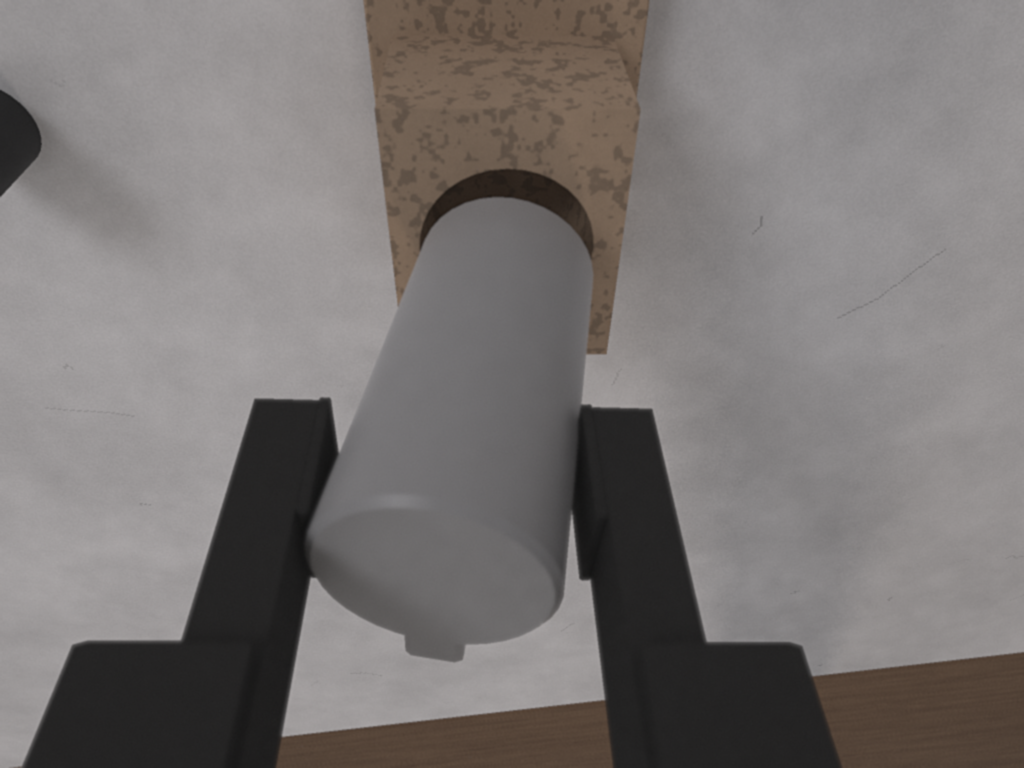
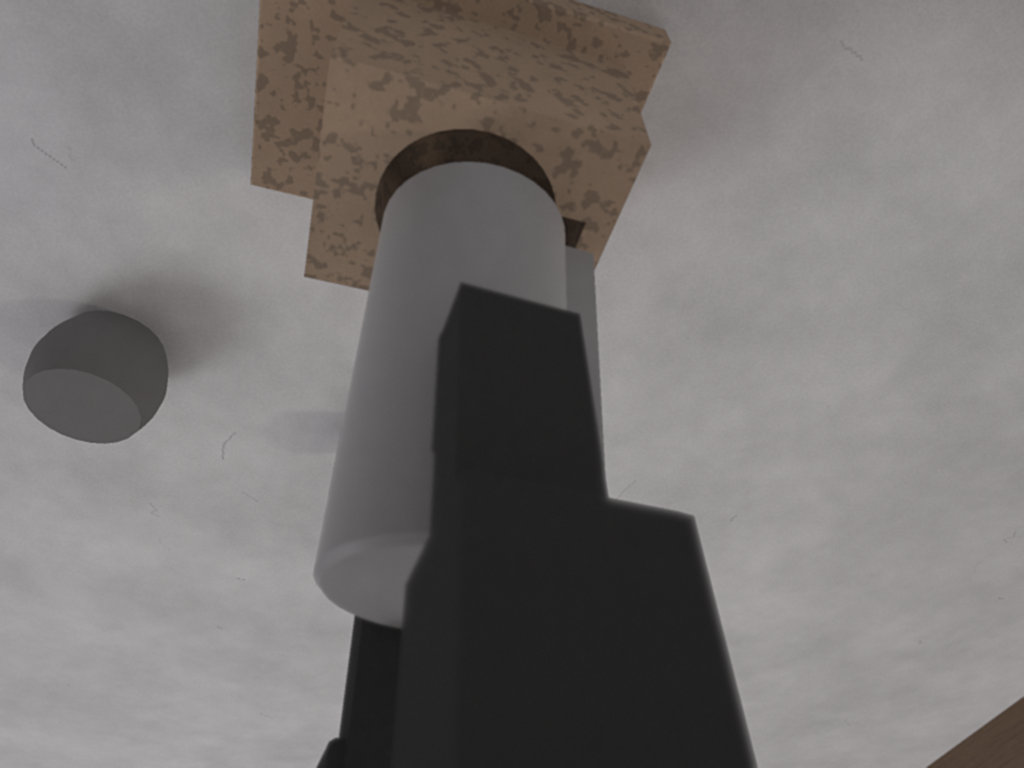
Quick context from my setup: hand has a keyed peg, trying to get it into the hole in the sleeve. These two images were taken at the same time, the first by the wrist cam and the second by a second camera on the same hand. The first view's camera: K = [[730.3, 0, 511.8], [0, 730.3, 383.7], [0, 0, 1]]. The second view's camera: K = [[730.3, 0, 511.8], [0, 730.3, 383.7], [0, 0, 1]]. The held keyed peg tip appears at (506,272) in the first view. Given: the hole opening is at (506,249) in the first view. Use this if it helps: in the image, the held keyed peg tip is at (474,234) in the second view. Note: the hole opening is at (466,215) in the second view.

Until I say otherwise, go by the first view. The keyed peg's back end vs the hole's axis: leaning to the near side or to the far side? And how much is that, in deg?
0°
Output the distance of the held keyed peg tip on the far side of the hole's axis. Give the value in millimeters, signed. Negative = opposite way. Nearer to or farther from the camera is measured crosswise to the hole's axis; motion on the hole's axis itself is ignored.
2.0
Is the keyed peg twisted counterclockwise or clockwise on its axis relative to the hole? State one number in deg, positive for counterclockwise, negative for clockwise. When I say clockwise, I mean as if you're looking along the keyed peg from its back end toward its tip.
-3
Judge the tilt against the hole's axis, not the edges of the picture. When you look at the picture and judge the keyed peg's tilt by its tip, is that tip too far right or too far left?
The tip is too far right.
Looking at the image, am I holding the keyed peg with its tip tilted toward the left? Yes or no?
No
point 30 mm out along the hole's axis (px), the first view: (511,335)
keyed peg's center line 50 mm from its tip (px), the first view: (466,441)
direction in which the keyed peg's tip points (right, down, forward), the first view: [0.13, -0.69, 0.72]
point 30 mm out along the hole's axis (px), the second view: (461,301)
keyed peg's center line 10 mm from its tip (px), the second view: (471,267)
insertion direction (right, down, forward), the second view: [-0.02, -0.70, 0.71]
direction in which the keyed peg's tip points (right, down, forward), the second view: [0.03, -0.81, 0.59]
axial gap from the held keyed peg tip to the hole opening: 6.2 mm
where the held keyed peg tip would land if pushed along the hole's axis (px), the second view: (474,218)
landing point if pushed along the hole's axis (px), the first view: (506,256)
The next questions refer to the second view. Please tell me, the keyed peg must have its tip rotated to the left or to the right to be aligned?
To the left.
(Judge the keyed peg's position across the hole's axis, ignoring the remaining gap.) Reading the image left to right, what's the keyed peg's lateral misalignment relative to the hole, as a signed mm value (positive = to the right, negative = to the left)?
+1.9 mm
